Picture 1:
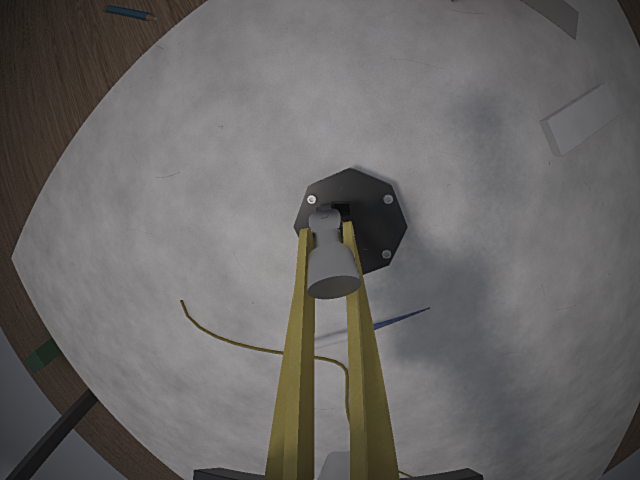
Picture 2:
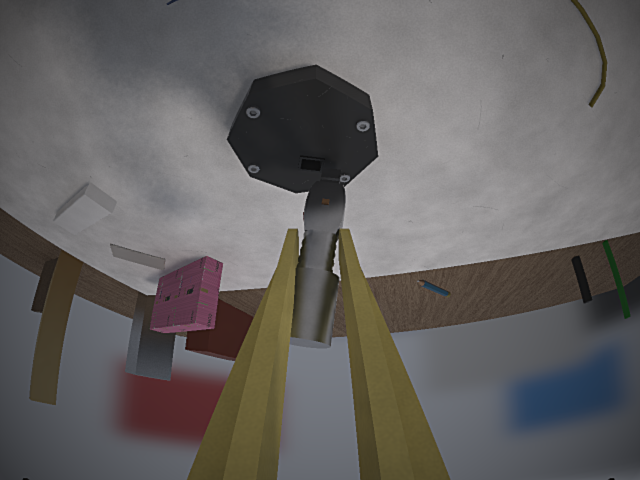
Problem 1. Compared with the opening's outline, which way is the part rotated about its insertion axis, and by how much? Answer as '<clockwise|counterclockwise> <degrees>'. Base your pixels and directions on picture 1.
counterclockwise 9
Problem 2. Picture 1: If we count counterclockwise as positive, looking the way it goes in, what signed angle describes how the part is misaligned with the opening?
9°
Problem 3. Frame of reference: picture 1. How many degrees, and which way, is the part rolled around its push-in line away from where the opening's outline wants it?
9° counterclockwise.
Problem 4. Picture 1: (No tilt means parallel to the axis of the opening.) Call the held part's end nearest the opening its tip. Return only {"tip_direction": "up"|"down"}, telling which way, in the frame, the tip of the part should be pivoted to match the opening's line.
{"tip_direction": "down"}
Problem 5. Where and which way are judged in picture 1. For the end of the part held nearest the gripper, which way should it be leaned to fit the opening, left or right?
left
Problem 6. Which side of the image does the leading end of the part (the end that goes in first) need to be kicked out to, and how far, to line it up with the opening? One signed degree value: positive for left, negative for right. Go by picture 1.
-9°
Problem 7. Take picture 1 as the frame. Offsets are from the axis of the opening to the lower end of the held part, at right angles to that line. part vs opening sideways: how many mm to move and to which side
11 mm, right
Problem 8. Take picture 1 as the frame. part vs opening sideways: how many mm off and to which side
11 mm, left
